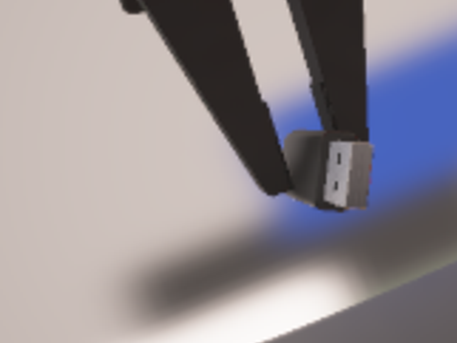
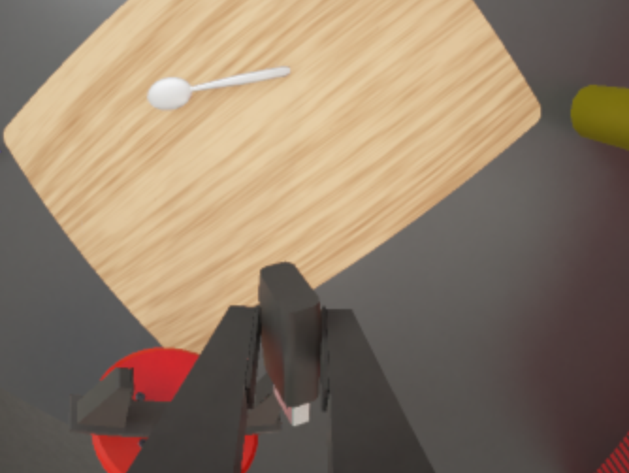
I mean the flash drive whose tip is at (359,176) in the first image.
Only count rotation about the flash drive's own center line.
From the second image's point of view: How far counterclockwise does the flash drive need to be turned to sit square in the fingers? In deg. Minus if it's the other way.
-26

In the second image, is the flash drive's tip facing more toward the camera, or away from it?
Away

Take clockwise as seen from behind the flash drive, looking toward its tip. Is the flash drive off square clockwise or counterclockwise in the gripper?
Counterclockwise

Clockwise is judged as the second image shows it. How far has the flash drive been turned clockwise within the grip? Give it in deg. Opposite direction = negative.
-26
